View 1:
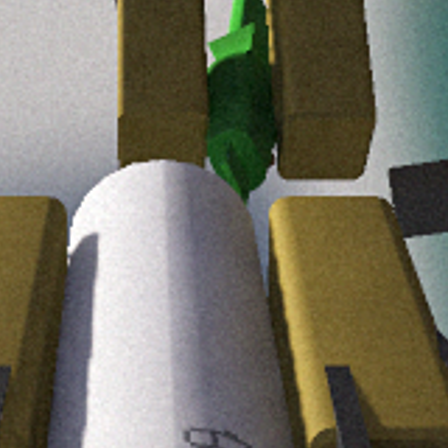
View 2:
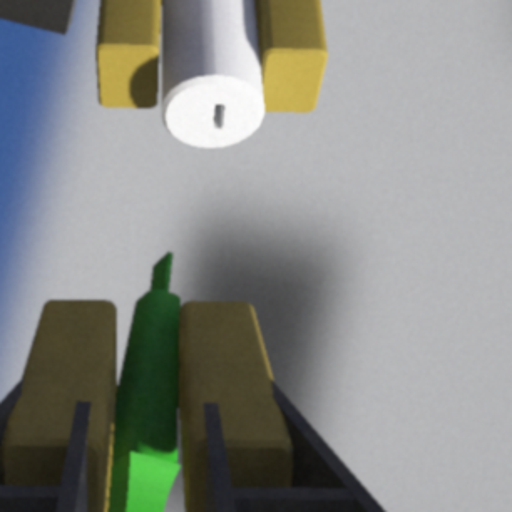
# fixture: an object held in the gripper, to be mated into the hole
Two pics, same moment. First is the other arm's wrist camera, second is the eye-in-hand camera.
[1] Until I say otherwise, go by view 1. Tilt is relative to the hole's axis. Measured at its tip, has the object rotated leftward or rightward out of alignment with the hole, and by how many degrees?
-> Leftward, 6°

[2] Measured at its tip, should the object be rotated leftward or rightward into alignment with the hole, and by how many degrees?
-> Rightward, 6°

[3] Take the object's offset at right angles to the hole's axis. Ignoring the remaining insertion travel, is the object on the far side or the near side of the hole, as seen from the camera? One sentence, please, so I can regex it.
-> It is on the far side.

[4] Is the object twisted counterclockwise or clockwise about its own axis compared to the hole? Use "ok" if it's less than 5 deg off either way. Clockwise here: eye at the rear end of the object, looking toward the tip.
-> clockwise

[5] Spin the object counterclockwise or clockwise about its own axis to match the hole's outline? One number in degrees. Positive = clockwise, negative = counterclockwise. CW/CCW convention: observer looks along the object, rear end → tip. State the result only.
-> -26

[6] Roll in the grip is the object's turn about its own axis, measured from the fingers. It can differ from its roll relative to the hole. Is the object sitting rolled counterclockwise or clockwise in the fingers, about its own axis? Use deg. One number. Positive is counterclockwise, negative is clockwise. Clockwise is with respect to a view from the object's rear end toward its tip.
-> -26

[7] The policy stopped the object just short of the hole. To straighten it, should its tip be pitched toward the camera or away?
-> Its tip should be pitched away from the camera.

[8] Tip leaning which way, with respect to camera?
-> Toward the camera.
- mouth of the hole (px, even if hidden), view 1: (152, 248)
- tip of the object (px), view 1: (234, 185)
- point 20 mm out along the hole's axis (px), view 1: (150, 160)
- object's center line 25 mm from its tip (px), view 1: (242, 106)
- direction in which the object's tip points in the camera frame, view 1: [-0.08, 0.26, -0.96]
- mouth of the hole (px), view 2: (218, 117)
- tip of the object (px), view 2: (162, 259)
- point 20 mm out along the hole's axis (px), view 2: (223, 228)
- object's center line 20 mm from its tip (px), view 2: (146, 396)
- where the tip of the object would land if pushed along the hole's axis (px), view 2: (162, 133)
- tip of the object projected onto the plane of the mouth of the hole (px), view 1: (250, 290)
